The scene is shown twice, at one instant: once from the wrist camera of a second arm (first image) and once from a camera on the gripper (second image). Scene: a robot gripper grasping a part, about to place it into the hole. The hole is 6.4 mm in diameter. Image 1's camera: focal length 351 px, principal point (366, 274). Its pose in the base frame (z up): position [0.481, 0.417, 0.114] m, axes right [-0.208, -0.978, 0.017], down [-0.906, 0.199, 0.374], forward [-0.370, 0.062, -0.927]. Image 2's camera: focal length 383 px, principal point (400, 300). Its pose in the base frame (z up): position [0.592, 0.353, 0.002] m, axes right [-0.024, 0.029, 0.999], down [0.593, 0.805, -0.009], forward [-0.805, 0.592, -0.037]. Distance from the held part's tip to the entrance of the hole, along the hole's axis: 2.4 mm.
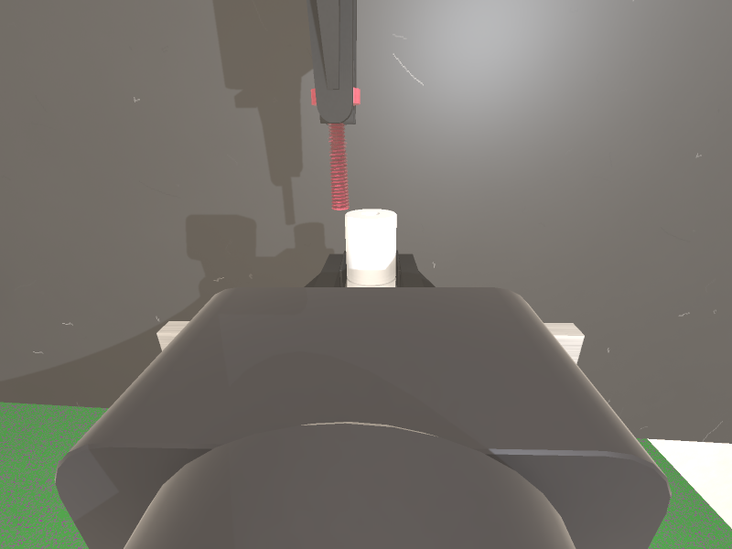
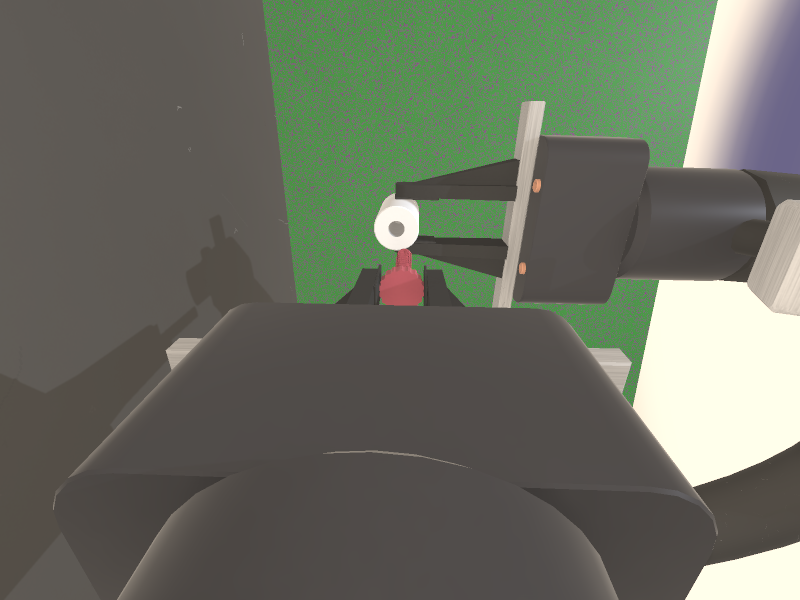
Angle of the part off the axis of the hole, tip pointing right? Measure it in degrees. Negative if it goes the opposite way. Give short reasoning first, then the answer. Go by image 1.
Tip at (340, 208)
20 mm back along its center line: (337, 144)
If it were straight, that would be at (338, 144)
The difference has a component of 0.2 px left
At about 3.23 px/mm, that's 0.2 / 3.23 = 0.1 mm
Its rear end leans asin(0.1 / 20) = 0° that way
Answer: 0

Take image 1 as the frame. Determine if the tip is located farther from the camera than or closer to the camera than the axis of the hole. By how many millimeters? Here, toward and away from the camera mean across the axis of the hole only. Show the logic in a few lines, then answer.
Image 1: tip at (340, 208), hole at (370, 213)
Image 2: tip at (404, 255), hole at (396, 228)
Let g be the gap along the axis, d the offset away from image 1's camera, and s the offset to the right in image 1
s ≈ -10.1 mm
In image 1 it looks 1.7 mm out along the axis: 0.98 g + 0.2 d + 0.01 s = 1.7
In image 2 it looks 5.2 mm across the axis (right is positive): -0.97 d - 0.24 s = 5.2
Solving: g = 2.4 mm, d = -2.9 mm
Answer: 2.9 mm closer
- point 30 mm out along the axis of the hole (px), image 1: (369, 117)
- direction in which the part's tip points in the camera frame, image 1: [0.02, 0.93, 0.37]
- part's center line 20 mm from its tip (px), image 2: (402, 273)
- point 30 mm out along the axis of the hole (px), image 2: (391, 253)
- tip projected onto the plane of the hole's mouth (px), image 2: (404, 253)
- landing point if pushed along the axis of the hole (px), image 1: (340, 215)
